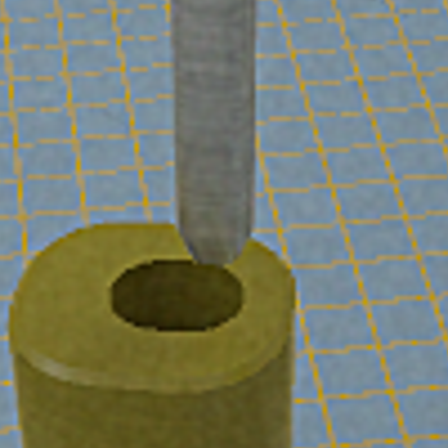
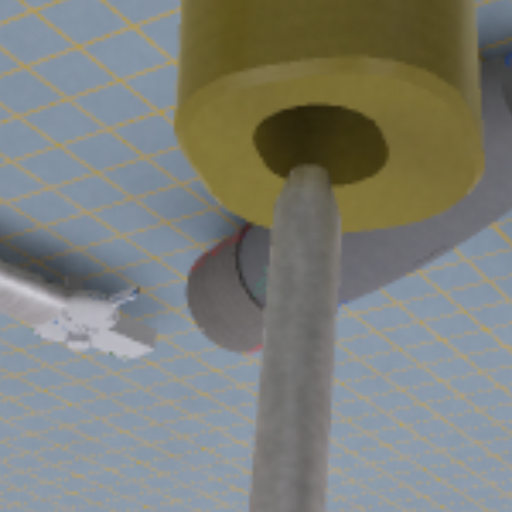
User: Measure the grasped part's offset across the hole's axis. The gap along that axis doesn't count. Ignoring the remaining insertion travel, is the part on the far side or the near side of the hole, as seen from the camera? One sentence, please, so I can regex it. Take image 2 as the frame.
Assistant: It is on the near side.
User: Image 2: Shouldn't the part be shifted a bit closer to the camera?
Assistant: No
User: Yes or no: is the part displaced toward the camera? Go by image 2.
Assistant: Yes
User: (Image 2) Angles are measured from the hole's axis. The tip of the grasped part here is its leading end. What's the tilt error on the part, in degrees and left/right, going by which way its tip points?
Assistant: 3.1° right
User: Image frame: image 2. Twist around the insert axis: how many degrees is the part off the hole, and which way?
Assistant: 5.6°, clockwise
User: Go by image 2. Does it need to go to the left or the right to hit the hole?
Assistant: right
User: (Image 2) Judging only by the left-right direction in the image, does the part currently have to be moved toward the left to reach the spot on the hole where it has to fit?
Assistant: No
